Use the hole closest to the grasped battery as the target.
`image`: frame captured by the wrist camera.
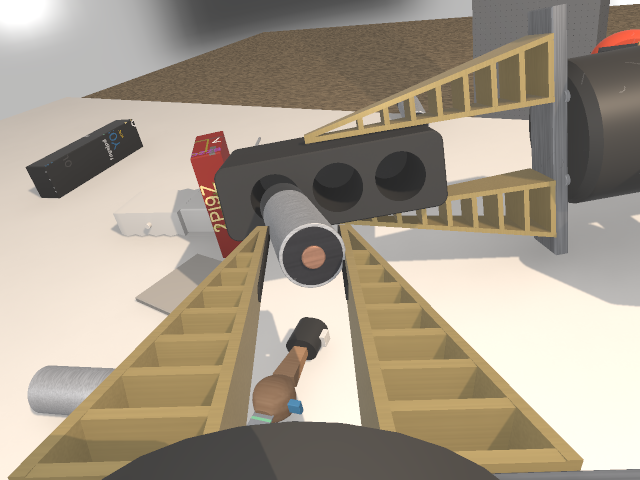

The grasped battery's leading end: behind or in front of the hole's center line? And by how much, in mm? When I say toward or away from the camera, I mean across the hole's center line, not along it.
Behind, 1.7 mm
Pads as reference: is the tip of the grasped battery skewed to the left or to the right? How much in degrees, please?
Left, 10°
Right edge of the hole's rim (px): [300, 203]
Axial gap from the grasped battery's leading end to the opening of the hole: 1.6 mm
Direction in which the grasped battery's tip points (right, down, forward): [-0.19, -0.27, 0.94]
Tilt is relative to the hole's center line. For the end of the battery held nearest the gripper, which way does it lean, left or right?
right
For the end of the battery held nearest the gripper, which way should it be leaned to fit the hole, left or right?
left
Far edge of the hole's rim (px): [271, 222]
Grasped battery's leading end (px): [283, 205]
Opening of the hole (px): [275, 198]
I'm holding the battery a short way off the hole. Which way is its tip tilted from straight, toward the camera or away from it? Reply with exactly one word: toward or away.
away
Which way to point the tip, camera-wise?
Toward the camera.
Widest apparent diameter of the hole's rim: 51 px
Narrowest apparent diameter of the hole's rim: 48 px
